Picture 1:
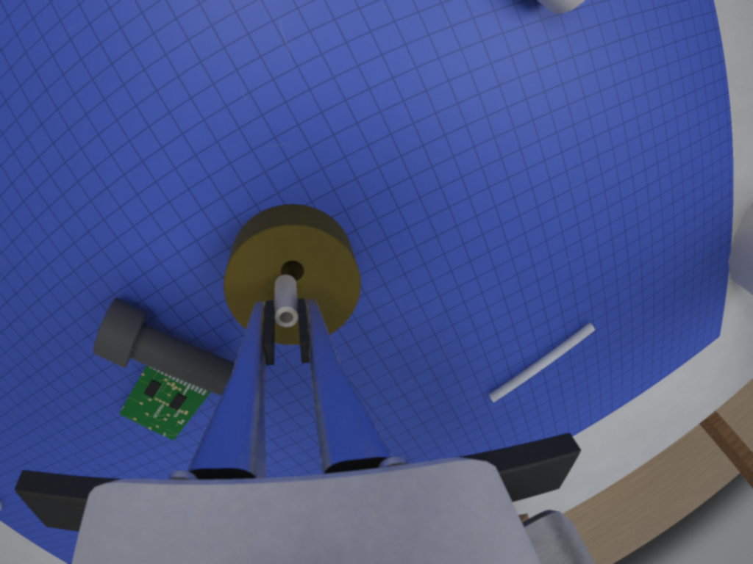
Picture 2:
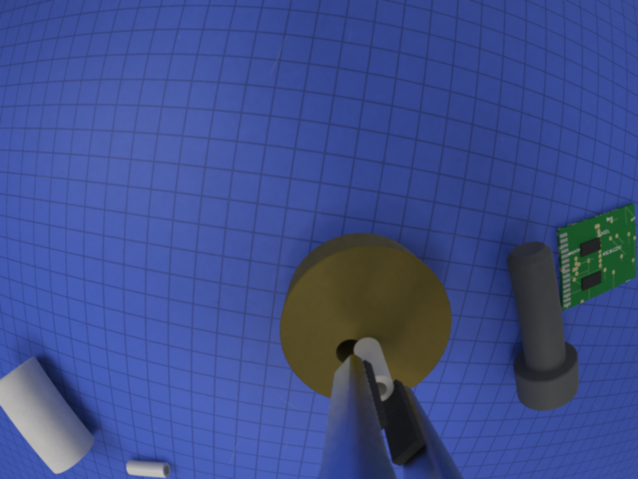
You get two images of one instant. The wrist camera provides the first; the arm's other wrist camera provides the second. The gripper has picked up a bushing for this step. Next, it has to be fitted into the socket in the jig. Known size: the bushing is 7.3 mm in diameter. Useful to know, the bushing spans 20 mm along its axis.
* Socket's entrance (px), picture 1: (292, 271)
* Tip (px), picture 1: (285, 284)
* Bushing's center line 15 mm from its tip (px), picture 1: (286, 308)
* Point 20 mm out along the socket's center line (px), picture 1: (293, 302)
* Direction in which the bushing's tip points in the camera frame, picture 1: [-0.20, -0.49, 0.85]
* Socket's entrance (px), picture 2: (350, 352)
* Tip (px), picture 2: (367, 349)
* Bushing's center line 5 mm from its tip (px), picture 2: (369, 358)
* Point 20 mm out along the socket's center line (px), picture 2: (357, 392)
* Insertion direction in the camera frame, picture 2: [0.00, -0.17, 0.98]
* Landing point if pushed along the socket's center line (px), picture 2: (366, 346)
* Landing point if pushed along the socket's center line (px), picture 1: (285, 281)
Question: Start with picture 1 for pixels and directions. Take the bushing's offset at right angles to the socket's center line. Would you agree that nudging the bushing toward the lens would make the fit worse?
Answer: No
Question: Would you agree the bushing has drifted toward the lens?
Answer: No
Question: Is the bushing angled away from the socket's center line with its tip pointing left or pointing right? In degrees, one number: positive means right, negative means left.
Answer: -0.6
